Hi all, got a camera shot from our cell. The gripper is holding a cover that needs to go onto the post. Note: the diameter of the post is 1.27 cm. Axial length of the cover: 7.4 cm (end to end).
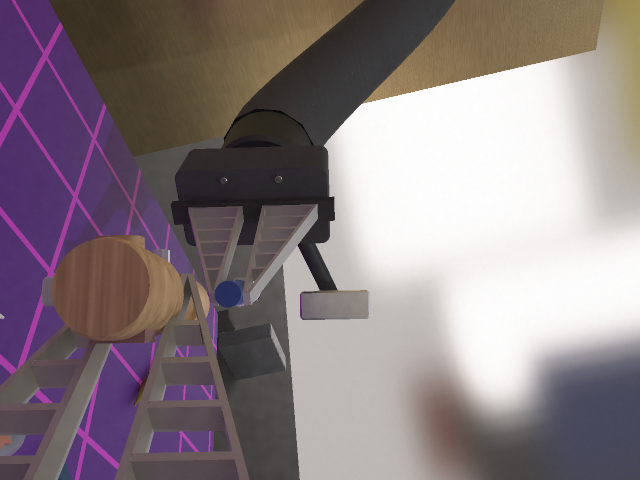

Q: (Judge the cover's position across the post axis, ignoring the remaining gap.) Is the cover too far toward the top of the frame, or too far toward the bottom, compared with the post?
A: Too far toward the bottom

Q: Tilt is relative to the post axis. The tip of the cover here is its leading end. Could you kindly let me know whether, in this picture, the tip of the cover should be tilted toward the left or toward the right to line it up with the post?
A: The tip should be tilted toward the right.

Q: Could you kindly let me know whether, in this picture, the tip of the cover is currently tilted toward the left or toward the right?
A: The tip is tilted toward the left.

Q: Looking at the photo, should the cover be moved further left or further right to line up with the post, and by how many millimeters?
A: Further right, 2.8 mm

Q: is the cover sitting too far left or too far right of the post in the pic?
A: too far left

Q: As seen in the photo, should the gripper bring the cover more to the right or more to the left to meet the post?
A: It should bring it more to the right.

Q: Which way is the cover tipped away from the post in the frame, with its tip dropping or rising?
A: dropping

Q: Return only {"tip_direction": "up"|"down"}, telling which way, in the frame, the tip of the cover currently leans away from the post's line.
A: {"tip_direction": "down"}

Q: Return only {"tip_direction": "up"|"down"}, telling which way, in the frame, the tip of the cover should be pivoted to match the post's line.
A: {"tip_direction": "up"}
